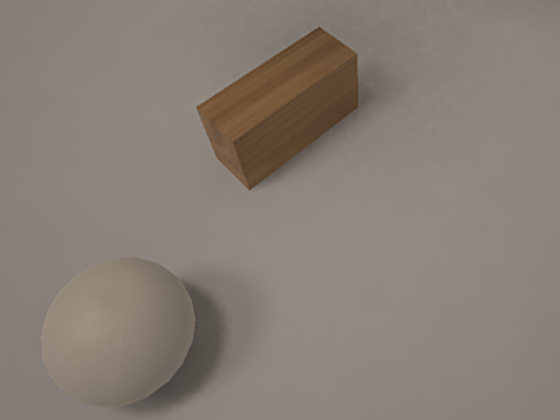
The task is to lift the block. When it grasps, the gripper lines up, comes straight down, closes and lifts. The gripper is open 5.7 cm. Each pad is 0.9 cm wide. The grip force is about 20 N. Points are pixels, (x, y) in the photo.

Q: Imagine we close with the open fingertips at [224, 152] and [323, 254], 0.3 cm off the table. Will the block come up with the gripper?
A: No.
